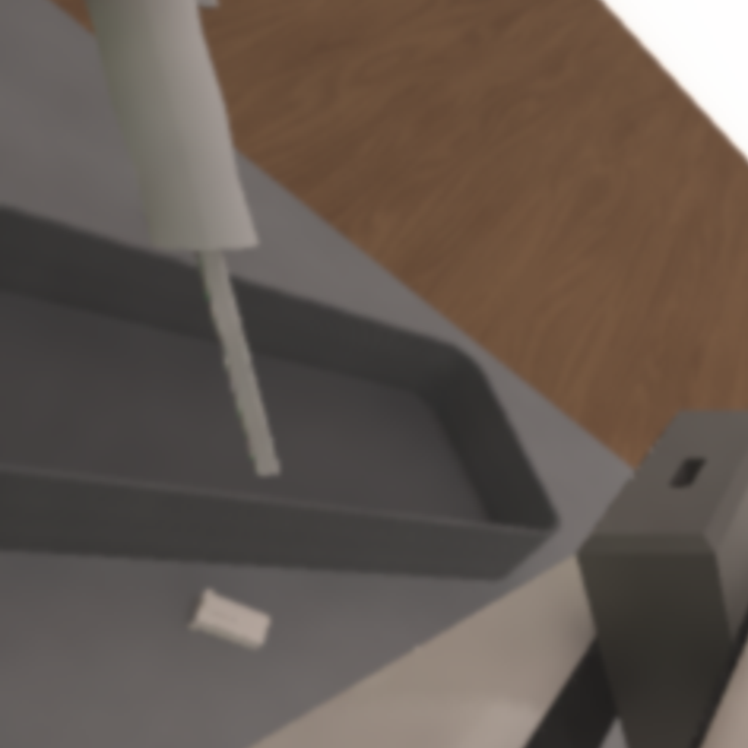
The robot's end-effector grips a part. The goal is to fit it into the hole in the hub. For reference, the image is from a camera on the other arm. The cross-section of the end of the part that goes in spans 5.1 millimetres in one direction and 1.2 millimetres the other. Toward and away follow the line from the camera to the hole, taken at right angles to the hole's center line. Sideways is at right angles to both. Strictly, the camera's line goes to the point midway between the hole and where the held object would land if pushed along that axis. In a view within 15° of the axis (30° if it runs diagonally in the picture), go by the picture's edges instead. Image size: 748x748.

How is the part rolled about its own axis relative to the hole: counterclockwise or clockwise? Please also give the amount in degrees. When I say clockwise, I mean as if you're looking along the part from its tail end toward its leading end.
Counterclockwise, 37.6°
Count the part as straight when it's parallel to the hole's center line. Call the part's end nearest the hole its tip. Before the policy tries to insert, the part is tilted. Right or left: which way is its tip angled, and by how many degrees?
Left, 6.4 degrees
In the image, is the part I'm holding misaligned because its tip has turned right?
No
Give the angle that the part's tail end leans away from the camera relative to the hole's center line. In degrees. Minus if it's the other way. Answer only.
4.0
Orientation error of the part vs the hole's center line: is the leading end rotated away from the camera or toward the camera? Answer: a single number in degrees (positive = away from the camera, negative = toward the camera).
-4.0
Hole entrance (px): (687, 472)
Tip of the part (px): (265, 464)
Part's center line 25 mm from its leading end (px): (153, 49)
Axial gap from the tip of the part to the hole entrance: 6 mm
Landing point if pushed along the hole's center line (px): (296, 537)
